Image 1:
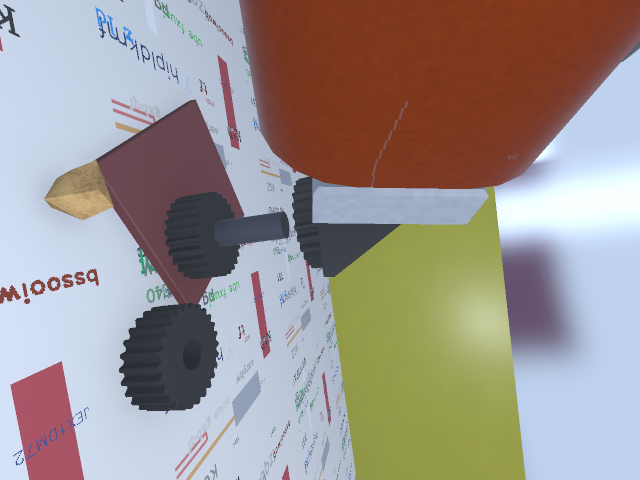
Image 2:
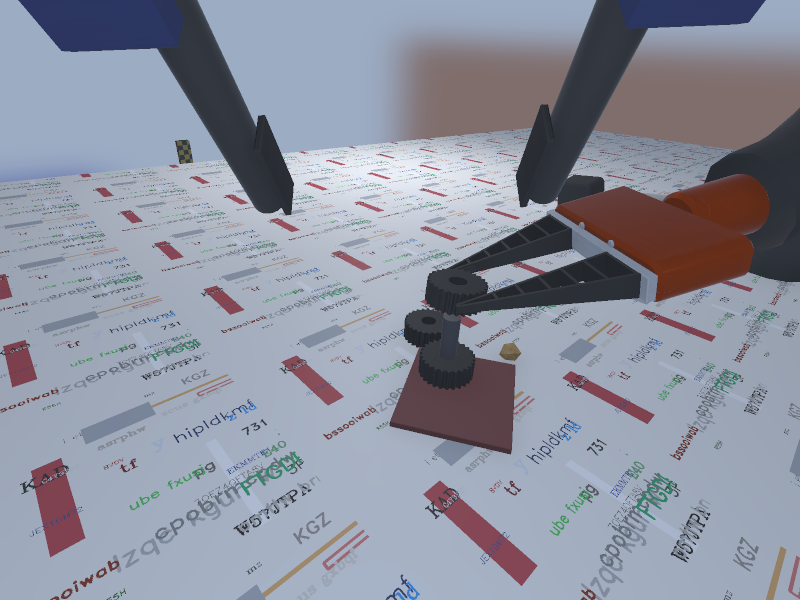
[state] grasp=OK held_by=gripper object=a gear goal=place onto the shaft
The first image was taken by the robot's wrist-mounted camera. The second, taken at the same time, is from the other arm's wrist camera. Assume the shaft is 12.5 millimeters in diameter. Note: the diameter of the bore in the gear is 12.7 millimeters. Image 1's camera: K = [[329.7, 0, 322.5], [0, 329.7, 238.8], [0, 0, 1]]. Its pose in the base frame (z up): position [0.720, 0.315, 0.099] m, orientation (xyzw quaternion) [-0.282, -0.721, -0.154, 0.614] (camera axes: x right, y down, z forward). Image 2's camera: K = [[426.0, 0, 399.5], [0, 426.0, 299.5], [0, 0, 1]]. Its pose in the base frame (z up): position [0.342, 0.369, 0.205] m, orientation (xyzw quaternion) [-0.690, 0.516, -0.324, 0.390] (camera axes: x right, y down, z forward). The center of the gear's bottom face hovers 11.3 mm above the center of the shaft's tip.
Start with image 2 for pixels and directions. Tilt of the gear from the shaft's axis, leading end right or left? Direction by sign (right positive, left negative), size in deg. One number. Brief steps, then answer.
Leading end at (454, 301)
10 mm back along its center line: (456, 288)
If it were straight, that would be at (455, 288)
The difference has a component of 0.8 px right
At about 1.5 px/mm, that's 0.8 / 1.5 = 0.5 mm
Its tail end leans asin(0.5 / 10) = 3° that way, so its leading end points left
Answer: -3
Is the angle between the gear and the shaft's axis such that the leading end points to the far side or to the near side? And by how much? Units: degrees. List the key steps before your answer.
Leading end at (454, 301)
10 mm back along its center line: (456, 288)
If it were straight, that would be at (455, 288)
The difference has a component of 0.2 px to the far side
At about 0.67 px/mm, that's 0.2 / 0.67 = 0.3 mm
Its tail end leans asin(0.3 / 10) = 2° that way, so its leading end points to the near side
Answer: near side, 2°
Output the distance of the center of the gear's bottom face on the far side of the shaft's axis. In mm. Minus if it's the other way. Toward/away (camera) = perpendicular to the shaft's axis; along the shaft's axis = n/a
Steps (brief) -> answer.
Image 2: leading end at (454, 301), shaft at (452, 316)
Image 1: leading end at (308, 223), shaft at (285, 224)
Let g be the gap along the axis, d the offset away from image 2's camera, and s the offset to the right in image 2
s ≈ 0.1 mm
In image 2 it looks 10.6 mm out along the axis: 0.86 g + 0.51 d = 10.6
In image 1 it looks 10.3 mm out along the axis: 0.95 g - 0.24 d - 0.18 s = 10.3
Solving: g = 11.3 mm, d = 1.7 mm
Answer: 1.7
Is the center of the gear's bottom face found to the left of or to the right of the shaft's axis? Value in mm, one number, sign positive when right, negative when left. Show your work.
Leading end at (454, 301), shaft at (452, 316)
Gap along the axis ≈ 11.3 mm
Pushed straight on, it lands at (452, 315)
Its miss has a component of 0.1 px right
Scale that way ≈ 1.45 px/mm
Offset = 0.1 / 1.45 = 0.1 mm
Answer: 0.1
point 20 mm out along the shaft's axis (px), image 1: (327, 218)
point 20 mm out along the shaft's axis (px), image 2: (455, 291)
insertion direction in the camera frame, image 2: [-0.04, 0.87, 0.49]
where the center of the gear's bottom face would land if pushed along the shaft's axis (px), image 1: (284, 226)
